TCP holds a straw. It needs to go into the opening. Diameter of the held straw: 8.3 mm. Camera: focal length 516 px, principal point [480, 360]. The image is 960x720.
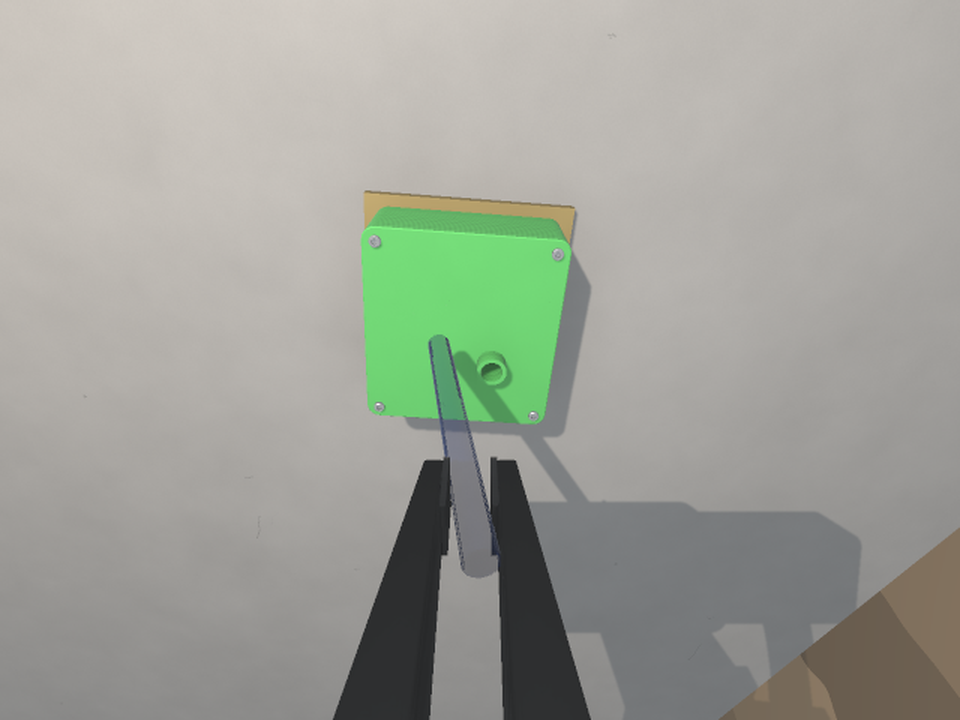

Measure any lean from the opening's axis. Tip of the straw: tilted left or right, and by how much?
Left by 8.5°
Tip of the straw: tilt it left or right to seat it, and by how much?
Right by 8.5°
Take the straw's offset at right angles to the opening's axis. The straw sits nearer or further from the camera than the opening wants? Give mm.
Nearer, 19.0 mm.
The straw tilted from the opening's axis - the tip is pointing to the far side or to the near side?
Far side
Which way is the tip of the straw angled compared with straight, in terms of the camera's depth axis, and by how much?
Away from the camera, 3.6°
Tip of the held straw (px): [438, 344]
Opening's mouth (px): [491, 372]
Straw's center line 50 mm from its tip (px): [452, 412]
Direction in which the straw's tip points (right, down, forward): [-0.15, -0.44, 0.89]
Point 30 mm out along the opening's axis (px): [493, 413]
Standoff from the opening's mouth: 12.6 mm
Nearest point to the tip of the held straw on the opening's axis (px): [492, 388]
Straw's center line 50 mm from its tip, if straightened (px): [427, 421]
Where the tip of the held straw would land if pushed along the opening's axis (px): [440, 329]
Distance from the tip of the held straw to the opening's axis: 28.9 mm
